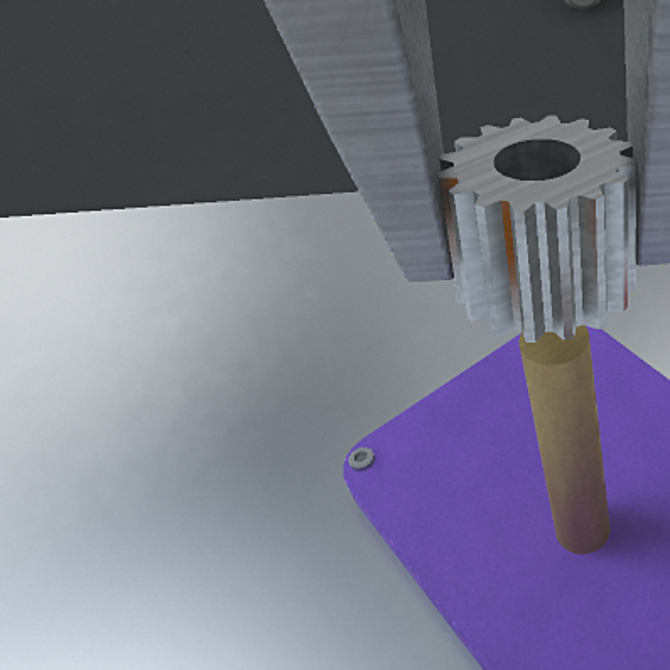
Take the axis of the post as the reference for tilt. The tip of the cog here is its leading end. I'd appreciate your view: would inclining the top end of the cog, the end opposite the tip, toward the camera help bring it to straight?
Yes
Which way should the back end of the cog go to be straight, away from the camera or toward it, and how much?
Toward the camera, 5 degrees.
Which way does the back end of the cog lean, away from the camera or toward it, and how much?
Away from the camera, 5 degrees.
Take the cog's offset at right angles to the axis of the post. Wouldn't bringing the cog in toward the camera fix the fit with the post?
Yes
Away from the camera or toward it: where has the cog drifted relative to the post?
Away from it
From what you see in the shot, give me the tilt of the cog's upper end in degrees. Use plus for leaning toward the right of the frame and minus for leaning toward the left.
3°
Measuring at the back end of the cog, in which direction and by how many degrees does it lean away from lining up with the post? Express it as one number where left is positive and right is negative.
-3°
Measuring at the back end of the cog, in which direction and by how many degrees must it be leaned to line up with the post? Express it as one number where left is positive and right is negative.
+3°
